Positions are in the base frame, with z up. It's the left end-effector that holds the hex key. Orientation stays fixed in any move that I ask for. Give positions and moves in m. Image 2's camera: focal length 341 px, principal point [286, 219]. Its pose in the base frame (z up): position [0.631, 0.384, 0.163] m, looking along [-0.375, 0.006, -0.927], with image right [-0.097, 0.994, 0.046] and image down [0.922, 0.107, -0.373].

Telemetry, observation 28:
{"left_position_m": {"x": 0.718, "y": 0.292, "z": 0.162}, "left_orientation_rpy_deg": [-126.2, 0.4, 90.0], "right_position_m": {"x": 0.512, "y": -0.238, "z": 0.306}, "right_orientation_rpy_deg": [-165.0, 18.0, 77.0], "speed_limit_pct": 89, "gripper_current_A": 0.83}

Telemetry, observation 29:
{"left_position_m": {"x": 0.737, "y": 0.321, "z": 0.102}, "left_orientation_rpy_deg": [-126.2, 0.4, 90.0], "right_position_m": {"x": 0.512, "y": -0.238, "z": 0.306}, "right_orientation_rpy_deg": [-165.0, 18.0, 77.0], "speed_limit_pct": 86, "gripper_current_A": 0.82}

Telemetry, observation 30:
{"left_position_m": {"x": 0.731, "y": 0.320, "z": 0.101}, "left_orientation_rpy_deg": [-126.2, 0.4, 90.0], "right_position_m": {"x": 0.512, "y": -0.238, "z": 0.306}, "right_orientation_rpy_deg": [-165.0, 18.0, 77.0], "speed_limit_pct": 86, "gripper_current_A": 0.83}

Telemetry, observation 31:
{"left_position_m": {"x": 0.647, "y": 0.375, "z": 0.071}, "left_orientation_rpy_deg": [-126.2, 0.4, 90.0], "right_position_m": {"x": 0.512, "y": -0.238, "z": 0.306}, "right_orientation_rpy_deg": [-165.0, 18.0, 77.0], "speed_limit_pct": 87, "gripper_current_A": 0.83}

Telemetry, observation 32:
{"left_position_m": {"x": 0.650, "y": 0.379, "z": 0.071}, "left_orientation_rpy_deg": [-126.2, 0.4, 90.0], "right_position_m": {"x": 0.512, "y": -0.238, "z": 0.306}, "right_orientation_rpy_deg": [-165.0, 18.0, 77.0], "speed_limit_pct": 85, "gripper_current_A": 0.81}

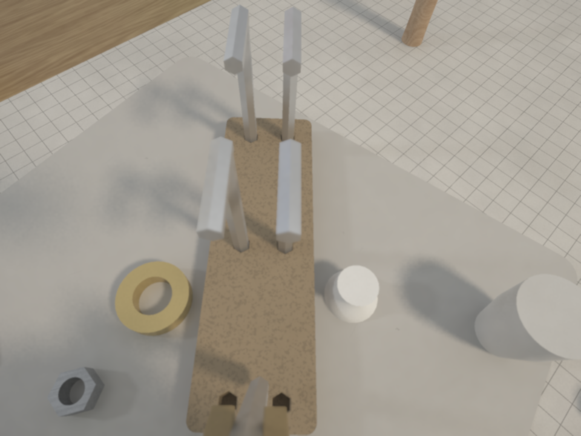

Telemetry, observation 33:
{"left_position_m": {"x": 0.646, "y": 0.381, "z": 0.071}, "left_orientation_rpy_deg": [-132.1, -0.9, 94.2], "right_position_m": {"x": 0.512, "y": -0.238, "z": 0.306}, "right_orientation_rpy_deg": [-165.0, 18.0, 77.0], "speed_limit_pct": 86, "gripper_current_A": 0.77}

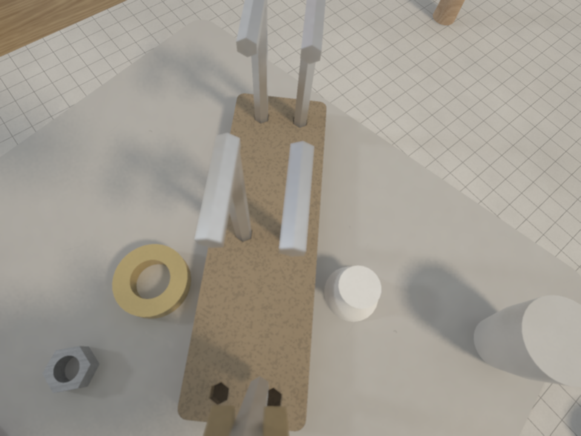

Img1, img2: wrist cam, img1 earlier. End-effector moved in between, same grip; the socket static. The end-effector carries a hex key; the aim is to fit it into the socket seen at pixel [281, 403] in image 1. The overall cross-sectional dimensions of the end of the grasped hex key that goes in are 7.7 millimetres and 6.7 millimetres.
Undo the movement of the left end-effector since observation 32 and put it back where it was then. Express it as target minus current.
{"x": 0.004, "y": -0.002, "z": 0.000}
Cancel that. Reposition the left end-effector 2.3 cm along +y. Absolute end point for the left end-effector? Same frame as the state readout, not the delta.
{"x": 0.646, "y": 0.404, "z": 0.071}
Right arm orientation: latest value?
[-165.0, 18.0, 77.0]
